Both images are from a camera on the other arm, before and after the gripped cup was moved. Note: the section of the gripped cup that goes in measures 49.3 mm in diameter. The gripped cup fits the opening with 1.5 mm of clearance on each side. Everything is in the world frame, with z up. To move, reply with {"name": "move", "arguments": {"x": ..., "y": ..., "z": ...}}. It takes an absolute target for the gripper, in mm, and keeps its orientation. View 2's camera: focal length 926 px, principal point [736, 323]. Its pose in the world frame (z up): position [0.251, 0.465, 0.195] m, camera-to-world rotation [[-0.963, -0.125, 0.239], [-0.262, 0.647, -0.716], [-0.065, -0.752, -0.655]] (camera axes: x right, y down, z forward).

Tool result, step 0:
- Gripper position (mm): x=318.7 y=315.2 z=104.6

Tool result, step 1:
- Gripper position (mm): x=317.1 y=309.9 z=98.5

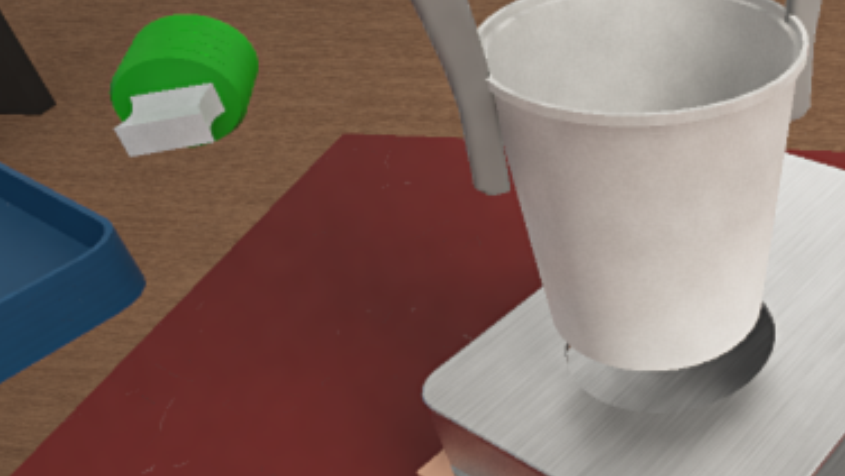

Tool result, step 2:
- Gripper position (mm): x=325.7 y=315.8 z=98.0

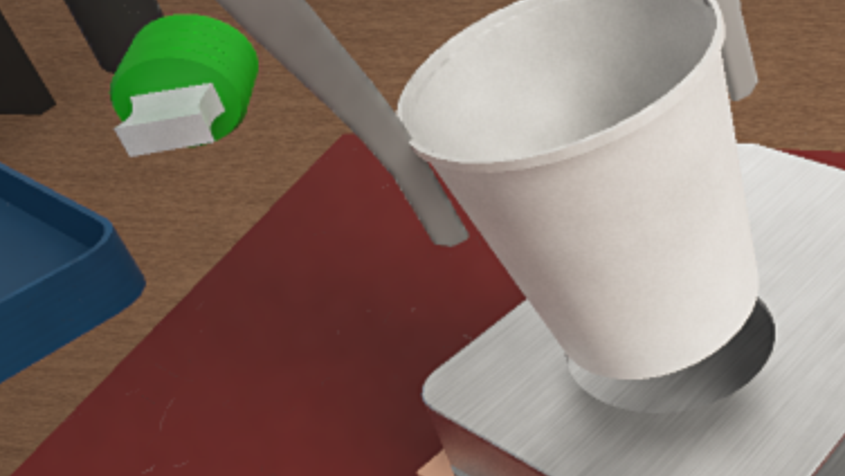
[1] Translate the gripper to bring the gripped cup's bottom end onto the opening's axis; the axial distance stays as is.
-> {"name": "move", "arguments": {"x": 324.9, "y": 312.8, "z": 98.0}}
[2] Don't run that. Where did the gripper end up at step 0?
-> x=318.7 y=315.2 z=104.6
